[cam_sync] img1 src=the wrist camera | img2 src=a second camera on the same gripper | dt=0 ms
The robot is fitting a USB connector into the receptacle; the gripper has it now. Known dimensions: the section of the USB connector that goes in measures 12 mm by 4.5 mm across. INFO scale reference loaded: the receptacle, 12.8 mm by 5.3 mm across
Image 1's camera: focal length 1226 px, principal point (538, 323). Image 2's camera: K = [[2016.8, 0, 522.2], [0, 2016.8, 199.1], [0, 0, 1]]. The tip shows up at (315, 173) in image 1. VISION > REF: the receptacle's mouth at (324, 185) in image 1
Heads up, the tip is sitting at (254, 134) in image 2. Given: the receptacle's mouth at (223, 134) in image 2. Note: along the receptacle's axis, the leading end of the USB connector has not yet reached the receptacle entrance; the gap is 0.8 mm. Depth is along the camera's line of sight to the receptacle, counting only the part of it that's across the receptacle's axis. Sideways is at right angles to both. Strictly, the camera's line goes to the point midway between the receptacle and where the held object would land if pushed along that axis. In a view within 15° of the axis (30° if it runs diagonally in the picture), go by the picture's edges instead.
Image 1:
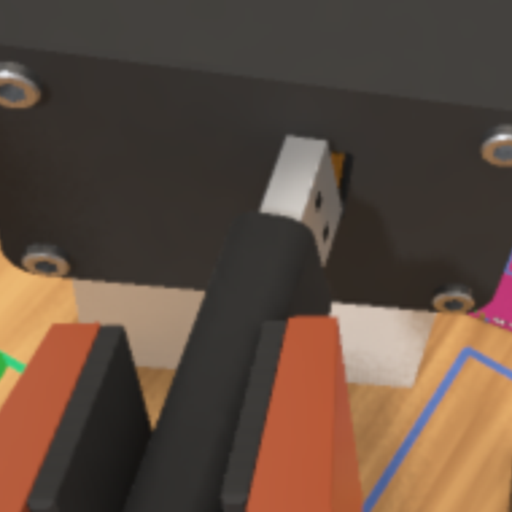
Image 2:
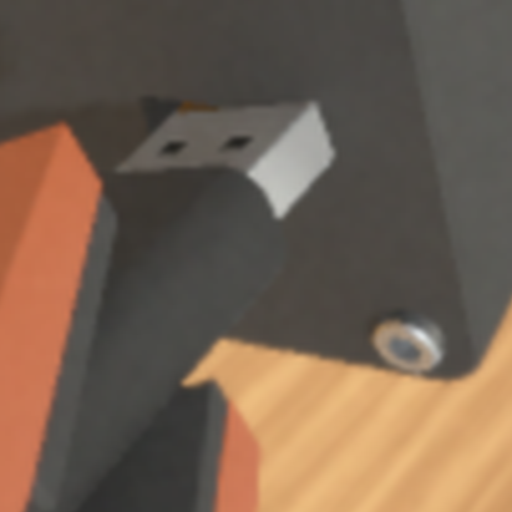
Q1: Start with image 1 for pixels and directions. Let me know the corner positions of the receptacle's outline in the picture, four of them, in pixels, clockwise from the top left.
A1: (305, 147), (354, 153), (343, 220), (297, 215)

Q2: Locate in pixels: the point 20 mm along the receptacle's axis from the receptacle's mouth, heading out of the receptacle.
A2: (314, 343)

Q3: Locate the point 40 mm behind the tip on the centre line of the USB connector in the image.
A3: (201, 510)

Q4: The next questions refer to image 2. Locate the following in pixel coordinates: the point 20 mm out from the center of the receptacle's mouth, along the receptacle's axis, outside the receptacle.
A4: (88, 332)

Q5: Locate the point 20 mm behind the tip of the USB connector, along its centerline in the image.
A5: (105, 288)

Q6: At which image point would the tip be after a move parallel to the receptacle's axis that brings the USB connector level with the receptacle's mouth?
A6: (258, 127)

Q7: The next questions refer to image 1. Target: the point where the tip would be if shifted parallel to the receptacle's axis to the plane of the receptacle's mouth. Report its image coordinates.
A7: (316, 167)

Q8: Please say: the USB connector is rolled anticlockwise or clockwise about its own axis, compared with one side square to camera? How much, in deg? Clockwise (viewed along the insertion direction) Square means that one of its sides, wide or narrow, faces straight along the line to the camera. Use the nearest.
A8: anticlockwise, 20 deg

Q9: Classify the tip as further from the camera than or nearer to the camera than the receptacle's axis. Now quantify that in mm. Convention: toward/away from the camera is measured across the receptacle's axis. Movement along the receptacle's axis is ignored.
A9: nearer, 3.2 mm

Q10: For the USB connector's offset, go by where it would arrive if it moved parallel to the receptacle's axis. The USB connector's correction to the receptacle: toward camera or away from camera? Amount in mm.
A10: Away from camera, 3.2 mm.

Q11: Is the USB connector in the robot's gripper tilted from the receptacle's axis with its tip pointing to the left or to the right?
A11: right

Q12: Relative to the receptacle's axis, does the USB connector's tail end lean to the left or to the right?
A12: left

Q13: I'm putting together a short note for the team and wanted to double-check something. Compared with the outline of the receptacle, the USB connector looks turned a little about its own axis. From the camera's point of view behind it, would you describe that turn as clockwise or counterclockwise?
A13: Counterclockwise

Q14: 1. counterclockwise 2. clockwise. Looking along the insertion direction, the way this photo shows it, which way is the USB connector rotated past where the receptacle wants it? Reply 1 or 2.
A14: 1

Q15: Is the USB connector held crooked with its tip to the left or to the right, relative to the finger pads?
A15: right
